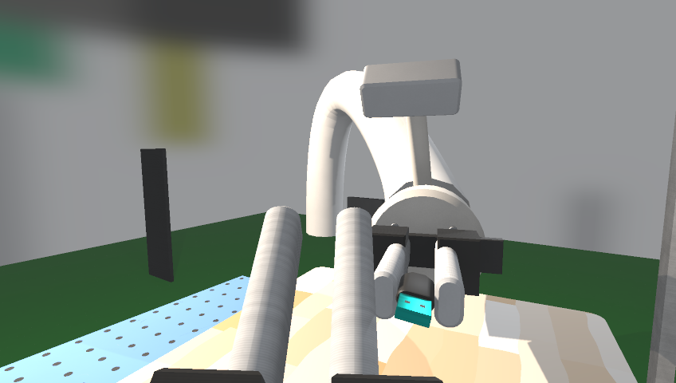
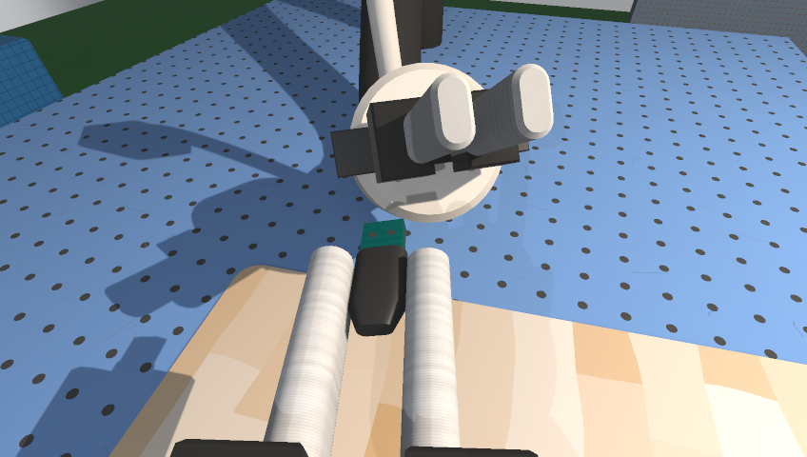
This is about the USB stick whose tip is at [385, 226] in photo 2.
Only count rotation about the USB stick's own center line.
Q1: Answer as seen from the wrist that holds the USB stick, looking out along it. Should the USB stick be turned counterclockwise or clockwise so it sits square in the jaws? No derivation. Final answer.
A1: clockwise
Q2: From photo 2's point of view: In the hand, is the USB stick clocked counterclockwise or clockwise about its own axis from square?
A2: counterclockwise
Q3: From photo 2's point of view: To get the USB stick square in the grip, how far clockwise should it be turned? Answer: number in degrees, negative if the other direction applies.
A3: 10
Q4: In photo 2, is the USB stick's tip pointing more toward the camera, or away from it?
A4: away
